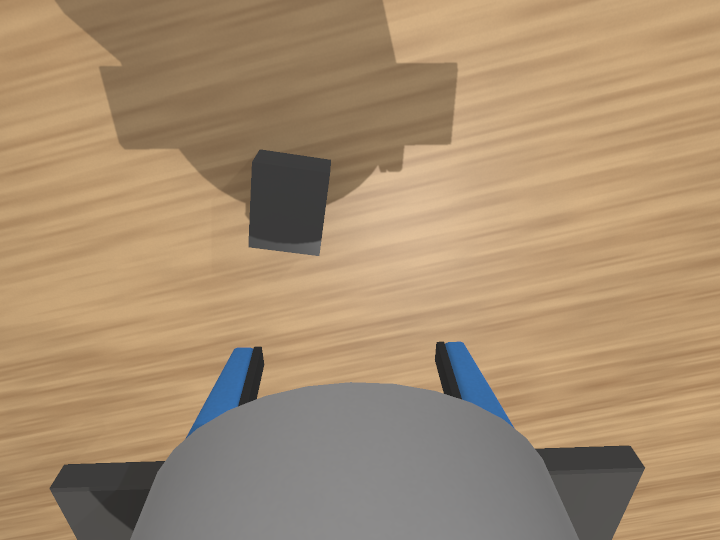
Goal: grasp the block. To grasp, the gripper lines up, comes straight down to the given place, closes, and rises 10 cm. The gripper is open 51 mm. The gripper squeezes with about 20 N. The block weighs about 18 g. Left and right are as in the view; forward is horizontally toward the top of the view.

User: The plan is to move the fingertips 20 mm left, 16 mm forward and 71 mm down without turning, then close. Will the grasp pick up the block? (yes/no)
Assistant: yes

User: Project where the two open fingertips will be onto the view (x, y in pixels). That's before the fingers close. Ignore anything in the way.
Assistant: [237, 212] and [360, 210]
